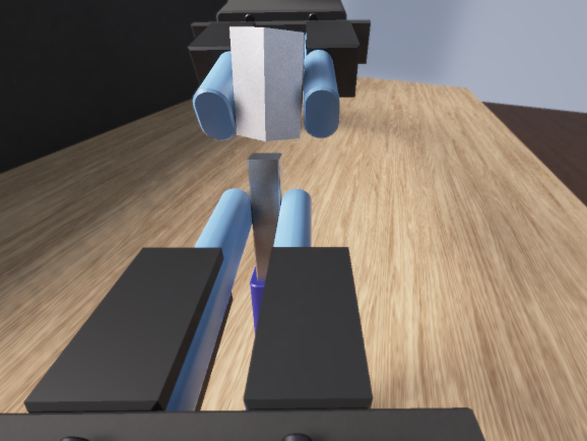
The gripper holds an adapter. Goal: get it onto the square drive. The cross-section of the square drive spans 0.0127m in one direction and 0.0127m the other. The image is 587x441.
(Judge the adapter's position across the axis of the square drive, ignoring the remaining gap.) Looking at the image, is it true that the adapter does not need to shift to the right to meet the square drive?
Yes
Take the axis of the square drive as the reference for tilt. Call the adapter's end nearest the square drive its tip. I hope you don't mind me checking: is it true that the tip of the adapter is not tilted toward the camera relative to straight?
Yes
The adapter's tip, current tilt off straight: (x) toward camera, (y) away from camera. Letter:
y
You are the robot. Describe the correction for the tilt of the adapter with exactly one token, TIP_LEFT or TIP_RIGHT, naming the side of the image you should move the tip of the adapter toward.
TIP_RIGHT
